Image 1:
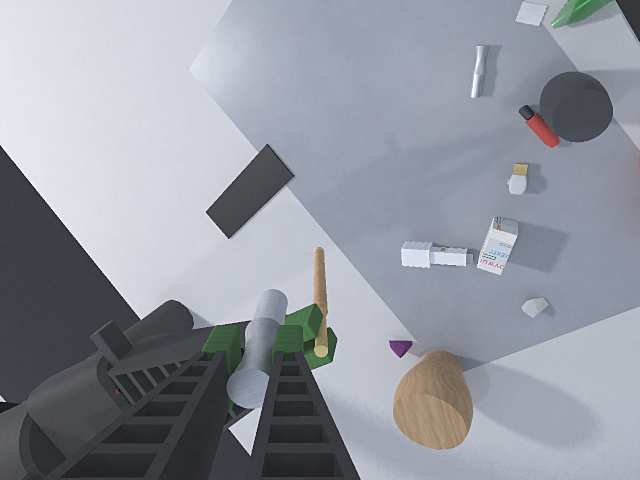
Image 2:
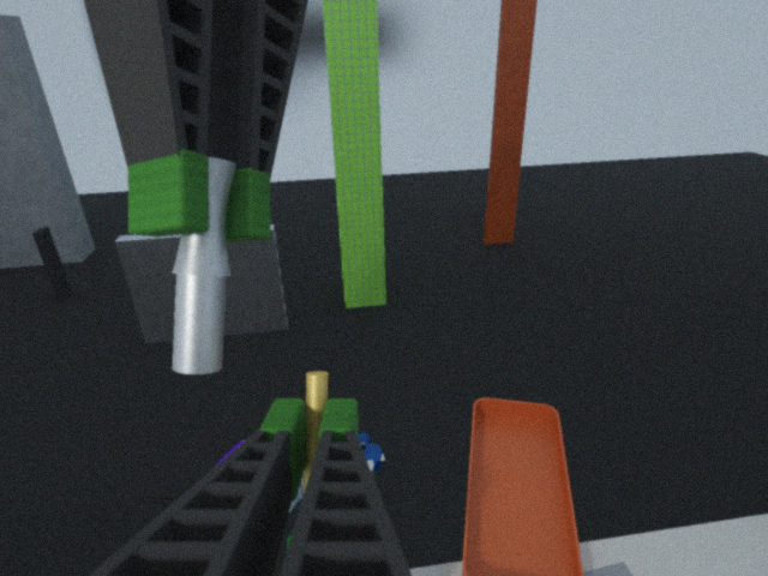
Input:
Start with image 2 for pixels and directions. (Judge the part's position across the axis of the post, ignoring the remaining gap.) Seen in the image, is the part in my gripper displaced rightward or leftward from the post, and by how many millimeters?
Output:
Leftward, 29 mm
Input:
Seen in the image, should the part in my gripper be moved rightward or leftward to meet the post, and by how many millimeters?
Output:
Rightward, 29 mm
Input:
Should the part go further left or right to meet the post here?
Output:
right
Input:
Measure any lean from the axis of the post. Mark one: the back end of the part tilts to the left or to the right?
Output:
right
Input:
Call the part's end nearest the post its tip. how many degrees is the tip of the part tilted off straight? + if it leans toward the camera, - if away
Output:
-3°
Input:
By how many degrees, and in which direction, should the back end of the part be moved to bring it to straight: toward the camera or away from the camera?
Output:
3°, away from the camera
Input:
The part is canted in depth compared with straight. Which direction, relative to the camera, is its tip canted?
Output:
Away from the camera
